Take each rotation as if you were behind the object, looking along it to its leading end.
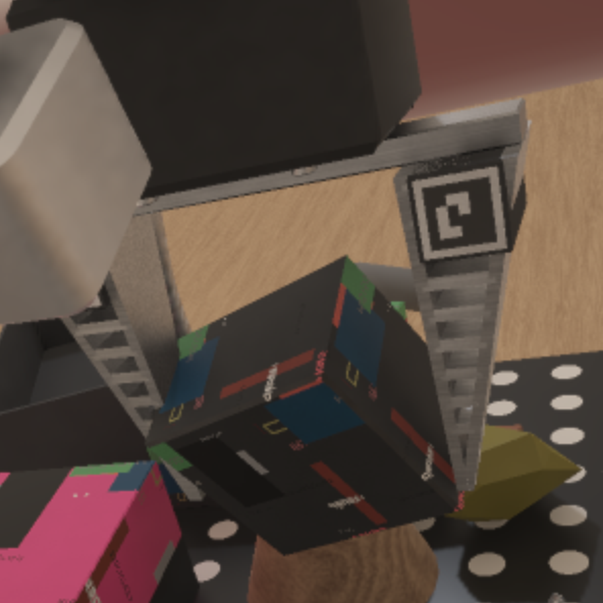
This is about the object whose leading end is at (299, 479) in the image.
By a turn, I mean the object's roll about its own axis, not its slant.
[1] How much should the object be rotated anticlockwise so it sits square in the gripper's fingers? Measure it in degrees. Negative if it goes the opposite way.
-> +21
